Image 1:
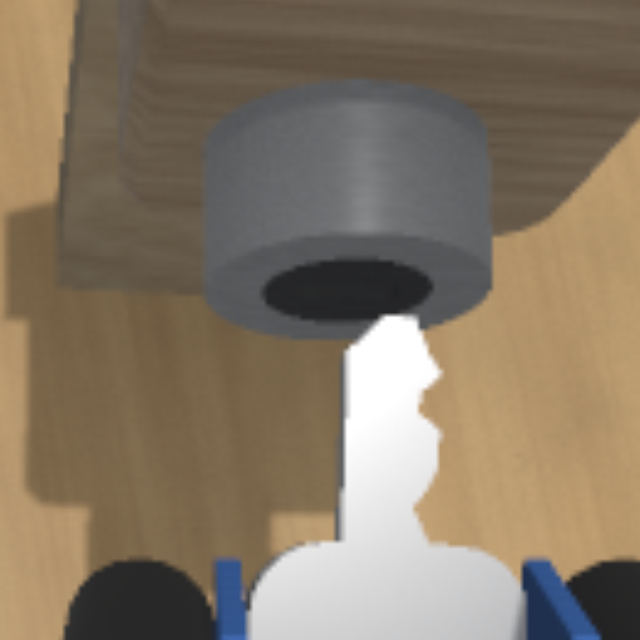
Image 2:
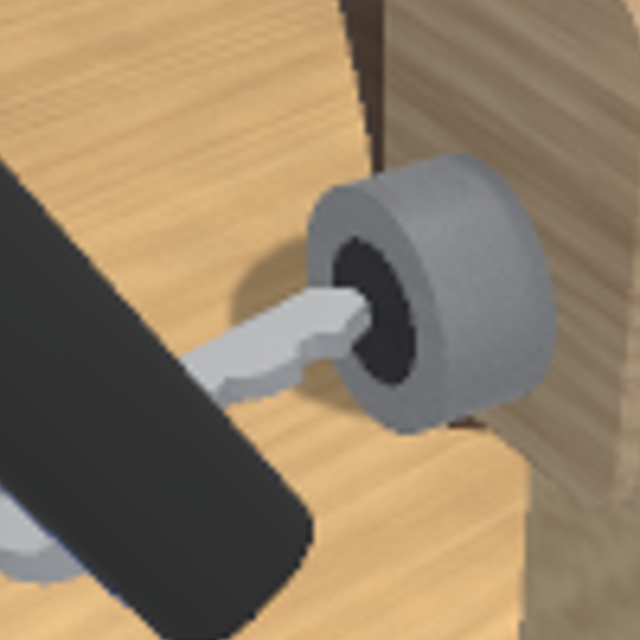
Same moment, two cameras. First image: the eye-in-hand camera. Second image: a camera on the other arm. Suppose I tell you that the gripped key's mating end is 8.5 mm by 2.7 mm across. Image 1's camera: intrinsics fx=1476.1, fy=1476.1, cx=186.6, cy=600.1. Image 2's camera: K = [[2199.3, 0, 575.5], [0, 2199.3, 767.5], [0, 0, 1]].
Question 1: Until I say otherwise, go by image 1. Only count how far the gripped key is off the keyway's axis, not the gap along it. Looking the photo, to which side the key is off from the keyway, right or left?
Right
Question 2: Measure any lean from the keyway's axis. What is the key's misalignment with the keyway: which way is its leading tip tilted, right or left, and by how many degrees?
Right, 3.2 degrees
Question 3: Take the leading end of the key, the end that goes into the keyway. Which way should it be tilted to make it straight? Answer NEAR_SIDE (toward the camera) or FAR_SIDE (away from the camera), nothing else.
FAR_SIDE
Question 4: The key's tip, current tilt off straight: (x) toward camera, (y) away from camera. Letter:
x
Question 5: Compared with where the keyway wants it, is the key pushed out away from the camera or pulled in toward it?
Pulled in
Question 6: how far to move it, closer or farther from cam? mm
farther, 2.5 mm
